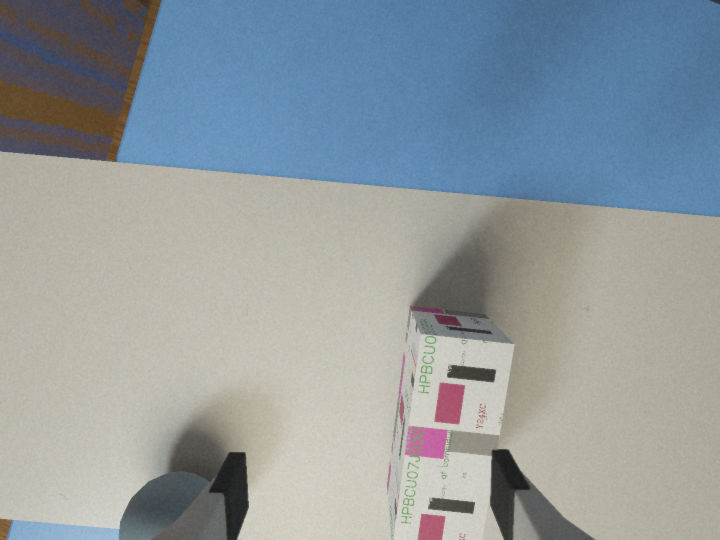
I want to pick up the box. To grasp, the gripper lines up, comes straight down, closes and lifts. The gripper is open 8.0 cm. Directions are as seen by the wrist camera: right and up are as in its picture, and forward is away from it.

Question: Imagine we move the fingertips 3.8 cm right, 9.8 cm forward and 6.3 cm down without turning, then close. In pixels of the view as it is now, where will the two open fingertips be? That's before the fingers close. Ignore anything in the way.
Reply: (361, 519) and (512, 518)

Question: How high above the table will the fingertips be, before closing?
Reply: 1.2 cm

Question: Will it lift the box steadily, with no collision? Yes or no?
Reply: No

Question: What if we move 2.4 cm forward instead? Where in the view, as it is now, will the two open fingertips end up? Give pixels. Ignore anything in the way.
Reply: (262, 452) and (473, 450)

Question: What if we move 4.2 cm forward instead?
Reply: (270, 437) and (463, 435)

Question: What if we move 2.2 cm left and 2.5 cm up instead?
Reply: (180, 403) and (422, 401)

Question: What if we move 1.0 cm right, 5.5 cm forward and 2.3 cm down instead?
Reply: (298, 478) and (480, 477)
